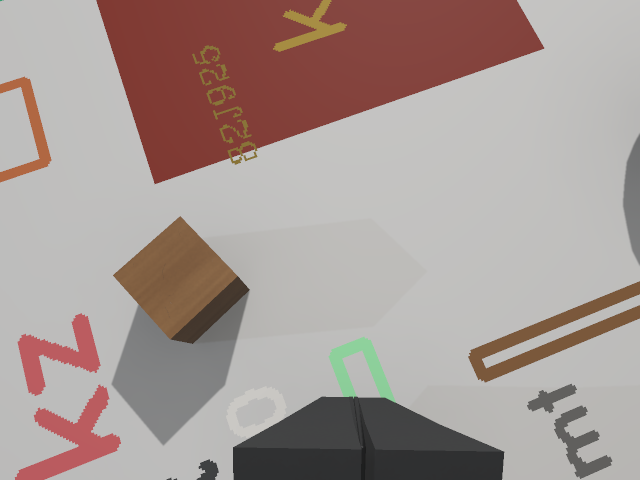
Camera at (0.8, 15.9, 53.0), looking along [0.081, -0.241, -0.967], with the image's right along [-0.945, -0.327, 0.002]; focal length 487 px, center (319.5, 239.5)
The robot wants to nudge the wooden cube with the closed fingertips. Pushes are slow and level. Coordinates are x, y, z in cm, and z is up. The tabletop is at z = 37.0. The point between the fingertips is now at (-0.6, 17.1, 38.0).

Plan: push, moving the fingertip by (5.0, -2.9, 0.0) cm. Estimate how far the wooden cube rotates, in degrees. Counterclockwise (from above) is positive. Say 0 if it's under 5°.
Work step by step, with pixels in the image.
The push goes from (352, 423) to (230, 273).
In the image, it goes mostly up.
The center of mass is at (186, 283).
The push's line passes right of the center of mass.
Pushing up, right of the center of mass, turns it counterclockwise.
Answer: 34
